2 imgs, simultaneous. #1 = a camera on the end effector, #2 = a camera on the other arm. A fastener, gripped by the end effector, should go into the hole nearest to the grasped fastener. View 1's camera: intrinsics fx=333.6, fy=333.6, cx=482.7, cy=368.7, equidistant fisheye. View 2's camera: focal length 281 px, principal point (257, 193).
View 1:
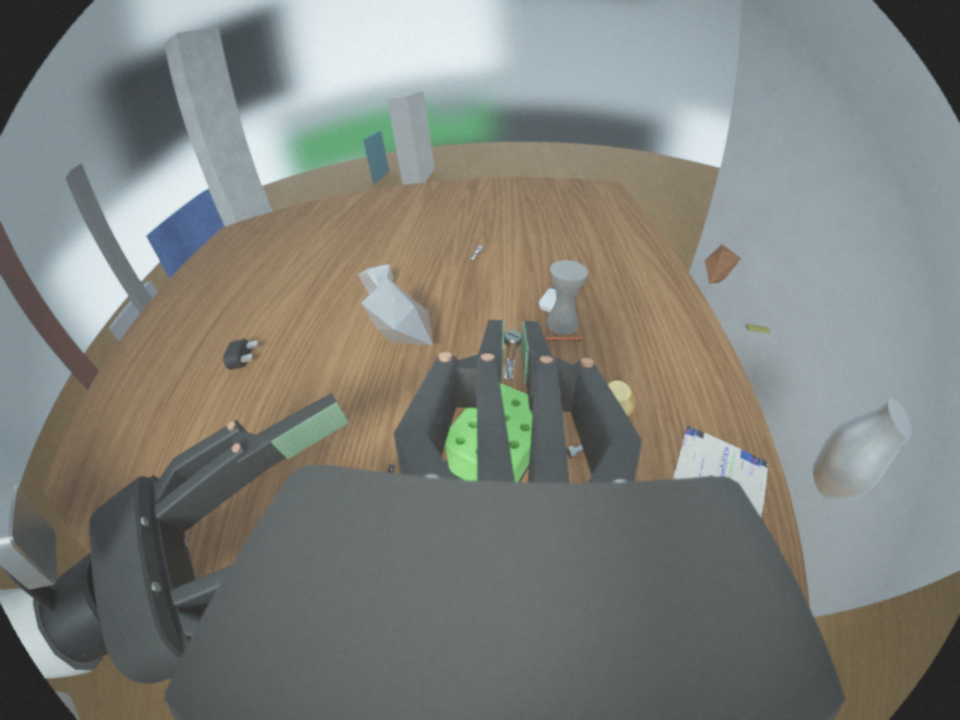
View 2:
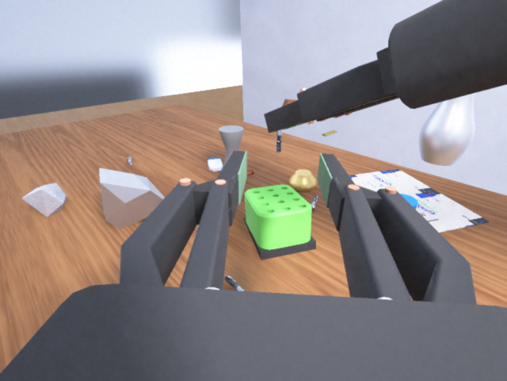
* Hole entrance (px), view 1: (504, 417)
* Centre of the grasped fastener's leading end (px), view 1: (508, 376)
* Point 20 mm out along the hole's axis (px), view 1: (506, 398)
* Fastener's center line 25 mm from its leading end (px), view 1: (512, 342)
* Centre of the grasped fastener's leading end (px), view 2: (278, 151)
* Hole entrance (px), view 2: (275, 195)
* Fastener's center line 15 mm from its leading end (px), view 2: (279, 135)
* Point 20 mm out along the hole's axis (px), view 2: (275, 176)
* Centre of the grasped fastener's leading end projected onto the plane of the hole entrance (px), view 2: (279, 196)
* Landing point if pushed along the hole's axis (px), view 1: (504, 423)

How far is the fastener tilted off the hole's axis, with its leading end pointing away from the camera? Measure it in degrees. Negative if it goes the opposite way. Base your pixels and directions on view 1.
0

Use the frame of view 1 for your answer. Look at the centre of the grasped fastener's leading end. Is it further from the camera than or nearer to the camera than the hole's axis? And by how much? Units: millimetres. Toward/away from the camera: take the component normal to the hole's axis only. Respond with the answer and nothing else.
Nearer, 4.6 mm

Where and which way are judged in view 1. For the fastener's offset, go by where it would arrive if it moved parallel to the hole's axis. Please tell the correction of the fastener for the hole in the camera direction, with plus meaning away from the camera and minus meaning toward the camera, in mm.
+4.6 mm
